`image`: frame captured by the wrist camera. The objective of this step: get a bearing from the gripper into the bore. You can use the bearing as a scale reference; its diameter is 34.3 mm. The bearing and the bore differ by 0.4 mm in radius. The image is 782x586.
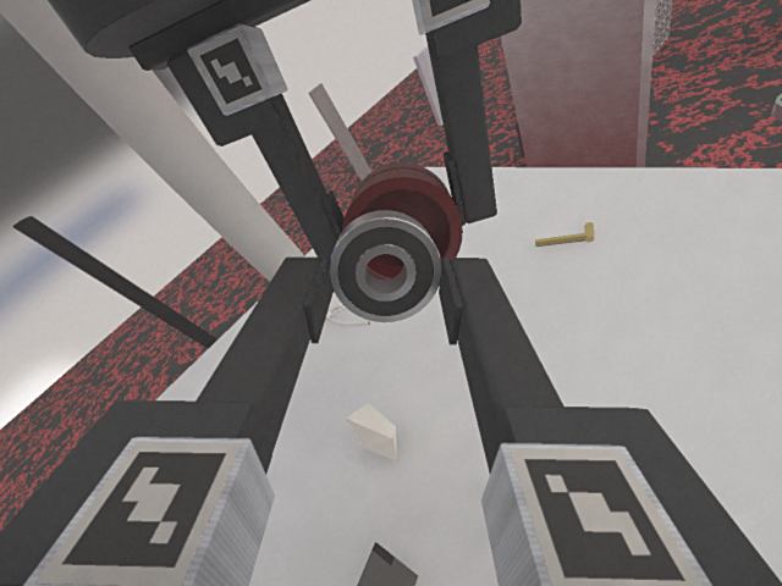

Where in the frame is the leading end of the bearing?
(384, 262)
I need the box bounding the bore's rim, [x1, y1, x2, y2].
[354, 191, 450, 279]
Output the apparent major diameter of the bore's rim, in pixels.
96 px
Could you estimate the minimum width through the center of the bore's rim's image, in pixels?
88 px
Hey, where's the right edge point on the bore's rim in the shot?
(449, 239)
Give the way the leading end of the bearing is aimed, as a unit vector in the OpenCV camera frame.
[-0.04, -0.42, 0.91]
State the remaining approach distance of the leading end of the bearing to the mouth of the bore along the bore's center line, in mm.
13.3 mm
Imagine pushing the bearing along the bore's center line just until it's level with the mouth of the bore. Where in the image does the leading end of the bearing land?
(385, 244)
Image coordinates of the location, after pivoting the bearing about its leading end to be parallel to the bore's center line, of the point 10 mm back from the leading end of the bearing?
(383, 277)
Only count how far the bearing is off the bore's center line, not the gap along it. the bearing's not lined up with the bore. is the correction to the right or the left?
to the right
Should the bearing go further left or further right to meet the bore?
right
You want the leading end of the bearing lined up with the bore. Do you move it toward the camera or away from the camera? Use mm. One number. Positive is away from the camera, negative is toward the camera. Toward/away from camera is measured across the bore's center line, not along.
-2.3
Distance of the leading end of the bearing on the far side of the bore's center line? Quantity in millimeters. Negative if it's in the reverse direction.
2.3
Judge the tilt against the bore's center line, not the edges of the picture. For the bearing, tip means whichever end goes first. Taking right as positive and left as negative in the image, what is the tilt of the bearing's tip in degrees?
-3.3°
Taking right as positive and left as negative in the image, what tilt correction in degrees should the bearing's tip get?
3.3°
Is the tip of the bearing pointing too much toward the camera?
No
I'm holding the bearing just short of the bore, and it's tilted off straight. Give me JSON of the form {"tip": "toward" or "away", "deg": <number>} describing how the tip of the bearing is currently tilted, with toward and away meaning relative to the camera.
{"tip": "away", "deg": 8.9}
